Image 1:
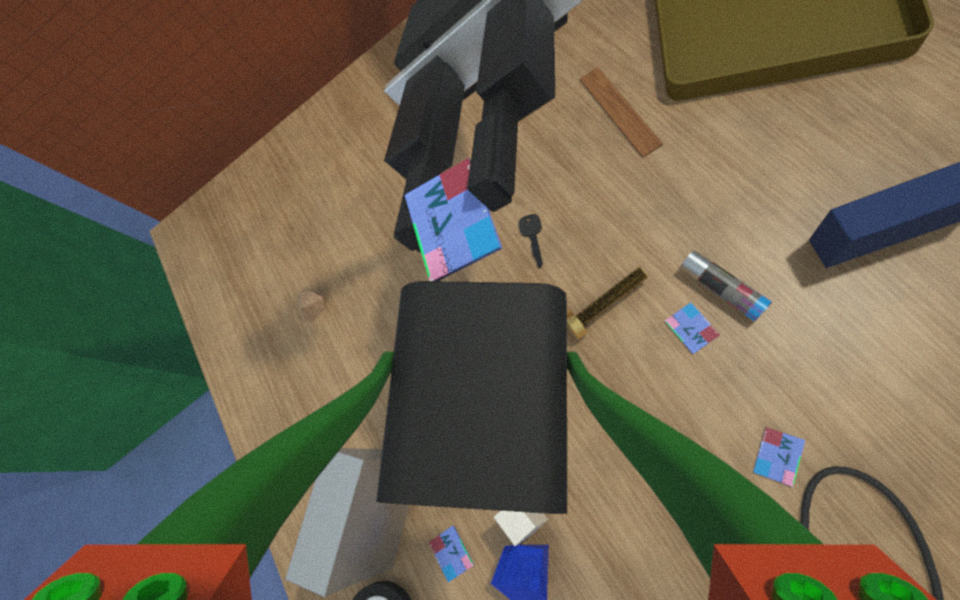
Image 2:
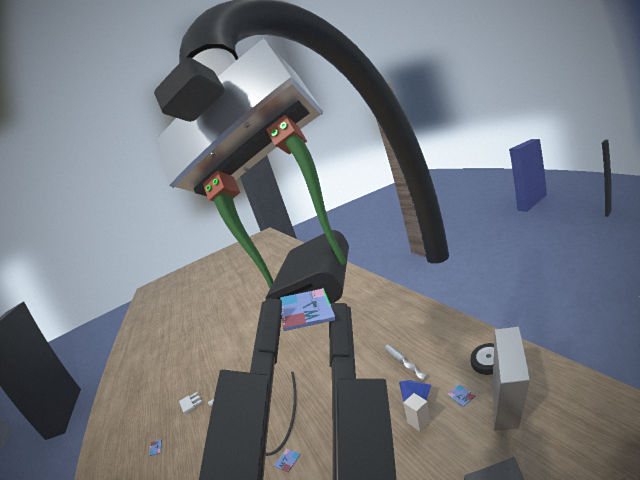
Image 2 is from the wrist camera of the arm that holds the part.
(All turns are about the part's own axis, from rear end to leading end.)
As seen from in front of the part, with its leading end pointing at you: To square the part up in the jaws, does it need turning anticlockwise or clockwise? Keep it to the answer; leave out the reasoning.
Anticlockwise
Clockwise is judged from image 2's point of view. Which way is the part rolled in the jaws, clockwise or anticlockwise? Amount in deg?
14° anticlockwise
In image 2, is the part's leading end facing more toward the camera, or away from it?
Away
